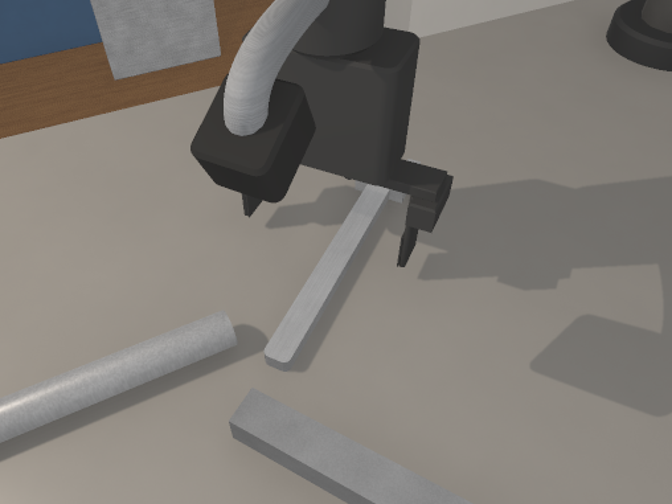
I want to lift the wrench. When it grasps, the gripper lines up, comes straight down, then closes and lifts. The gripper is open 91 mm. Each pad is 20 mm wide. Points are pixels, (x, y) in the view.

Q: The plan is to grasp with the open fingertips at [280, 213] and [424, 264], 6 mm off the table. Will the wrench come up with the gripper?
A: Yes.
